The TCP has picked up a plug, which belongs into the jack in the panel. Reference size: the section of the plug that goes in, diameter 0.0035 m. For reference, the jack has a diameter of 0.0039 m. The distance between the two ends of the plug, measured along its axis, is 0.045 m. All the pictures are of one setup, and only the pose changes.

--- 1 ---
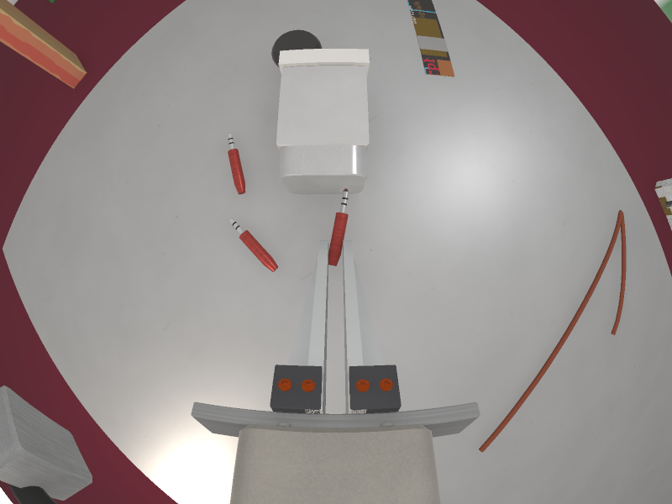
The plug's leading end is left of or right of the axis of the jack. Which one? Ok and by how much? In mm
right, 0.5 mm
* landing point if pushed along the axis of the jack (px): (346, 190)
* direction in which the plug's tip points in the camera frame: [0.19, -0.98, 0.01]

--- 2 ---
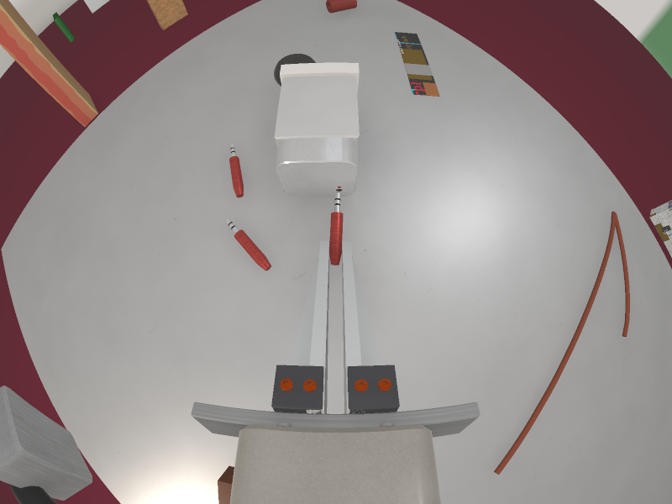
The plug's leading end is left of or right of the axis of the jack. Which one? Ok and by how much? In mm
left, 0.7 mm
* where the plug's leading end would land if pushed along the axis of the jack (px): (337, 190)
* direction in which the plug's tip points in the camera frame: [0.04, -0.98, 0.21]

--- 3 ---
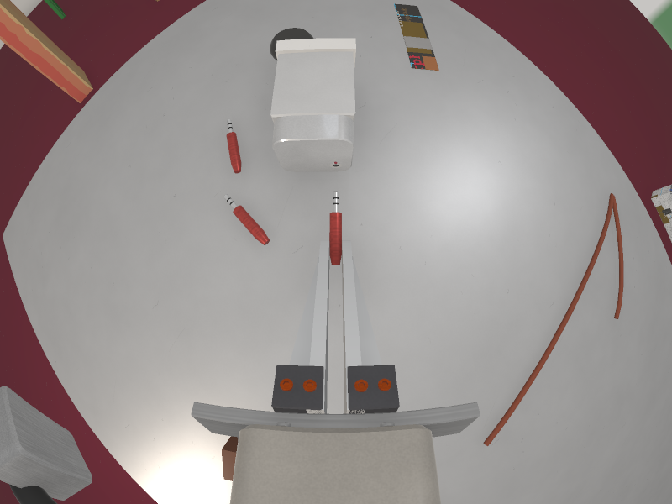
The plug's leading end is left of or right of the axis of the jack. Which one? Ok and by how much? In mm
0.0 mm
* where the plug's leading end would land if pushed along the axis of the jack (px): (335, 165)
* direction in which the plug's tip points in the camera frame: [0.00, -0.99, 0.11]

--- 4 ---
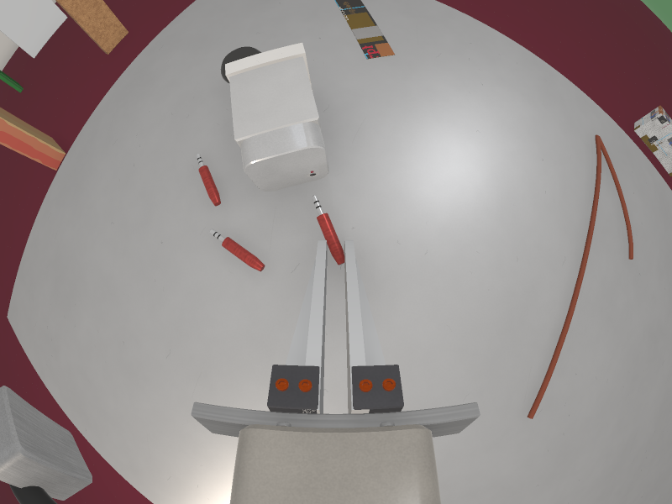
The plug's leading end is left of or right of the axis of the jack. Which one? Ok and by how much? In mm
left, 2.4 mm
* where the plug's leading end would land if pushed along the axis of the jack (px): (310, 178)
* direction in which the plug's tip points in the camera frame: [-0.38, -0.92, 0.13]

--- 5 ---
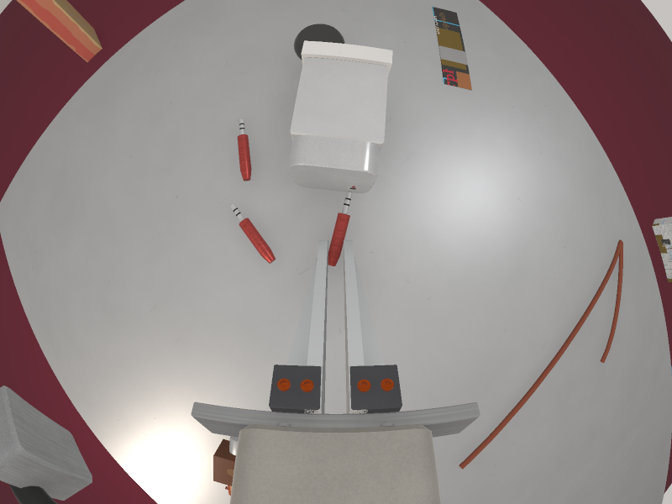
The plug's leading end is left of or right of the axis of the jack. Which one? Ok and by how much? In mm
left, 1.7 mm
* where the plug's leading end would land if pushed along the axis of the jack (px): (350, 188)
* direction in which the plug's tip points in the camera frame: [0.24, -0.97, -0.07]
